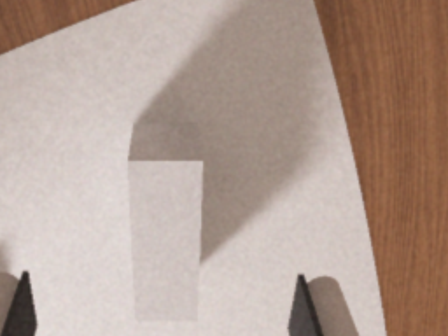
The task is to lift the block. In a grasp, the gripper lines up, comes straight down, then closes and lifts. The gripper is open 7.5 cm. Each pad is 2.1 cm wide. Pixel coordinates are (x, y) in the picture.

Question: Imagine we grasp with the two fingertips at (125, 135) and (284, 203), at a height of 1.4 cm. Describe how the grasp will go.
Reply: It's held firmly, and lifts cleanly.
